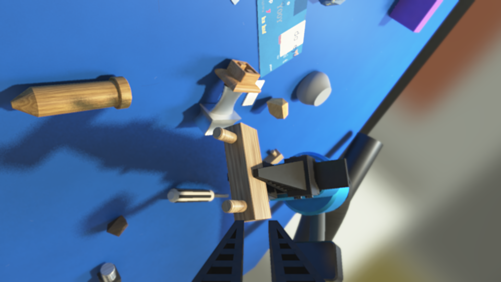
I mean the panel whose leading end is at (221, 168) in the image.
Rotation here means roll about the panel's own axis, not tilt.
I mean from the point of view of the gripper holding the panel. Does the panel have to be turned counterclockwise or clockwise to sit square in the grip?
counterclockwise
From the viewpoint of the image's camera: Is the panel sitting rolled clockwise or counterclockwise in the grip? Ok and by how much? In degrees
counterclockwise, 5.4 degrees
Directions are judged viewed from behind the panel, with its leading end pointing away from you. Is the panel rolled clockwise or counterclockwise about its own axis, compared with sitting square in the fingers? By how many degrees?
clockwise, 5.4 degrees
